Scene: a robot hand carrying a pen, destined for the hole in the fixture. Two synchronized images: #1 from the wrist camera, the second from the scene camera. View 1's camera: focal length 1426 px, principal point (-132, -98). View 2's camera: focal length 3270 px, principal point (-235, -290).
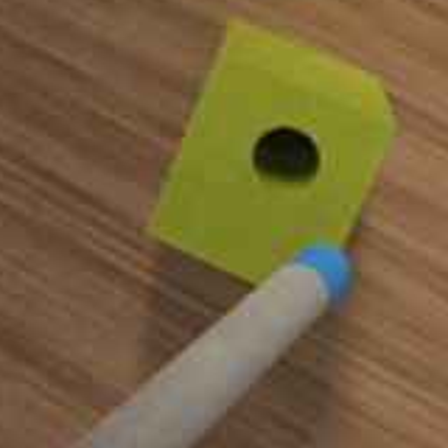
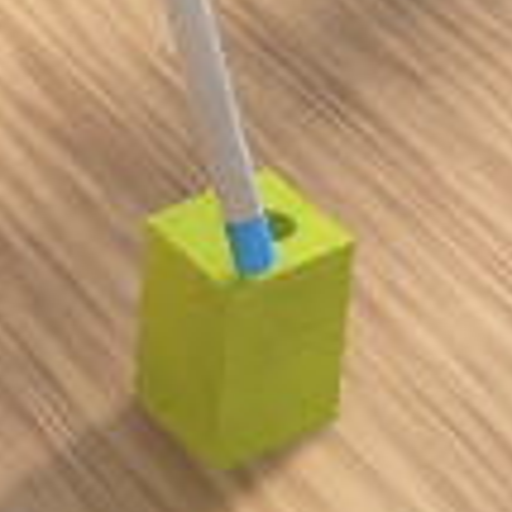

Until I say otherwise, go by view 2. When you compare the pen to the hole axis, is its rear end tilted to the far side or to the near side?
Far side
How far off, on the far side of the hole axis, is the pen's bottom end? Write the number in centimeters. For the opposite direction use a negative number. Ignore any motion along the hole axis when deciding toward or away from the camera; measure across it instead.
-1.6
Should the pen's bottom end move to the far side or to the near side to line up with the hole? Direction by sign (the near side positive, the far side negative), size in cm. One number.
-1.6
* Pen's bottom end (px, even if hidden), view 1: (325, 268)
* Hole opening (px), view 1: (285, 159)
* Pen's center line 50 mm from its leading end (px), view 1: (200, 384)
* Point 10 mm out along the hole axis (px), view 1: (285, 173)
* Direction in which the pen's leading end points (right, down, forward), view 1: [0.56, -0.07, 0.82]
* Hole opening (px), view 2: (270, 225)
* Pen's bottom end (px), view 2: (256, 266)
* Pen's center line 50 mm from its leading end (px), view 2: (197, 44)
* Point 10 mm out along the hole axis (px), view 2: (273, 185)
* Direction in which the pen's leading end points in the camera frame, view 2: [0.27, 0.90, 0.34]
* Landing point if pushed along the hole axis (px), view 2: (255, 276)
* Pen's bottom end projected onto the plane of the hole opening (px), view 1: (324, 263)
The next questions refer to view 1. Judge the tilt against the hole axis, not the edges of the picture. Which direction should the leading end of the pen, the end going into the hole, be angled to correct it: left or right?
left
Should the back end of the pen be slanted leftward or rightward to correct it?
It should be slanted rightward.
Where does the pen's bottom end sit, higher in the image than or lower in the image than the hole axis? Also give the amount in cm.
Lower, 1.5 cm
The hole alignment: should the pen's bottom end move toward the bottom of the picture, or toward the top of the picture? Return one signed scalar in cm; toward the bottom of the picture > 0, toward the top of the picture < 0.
-1.5
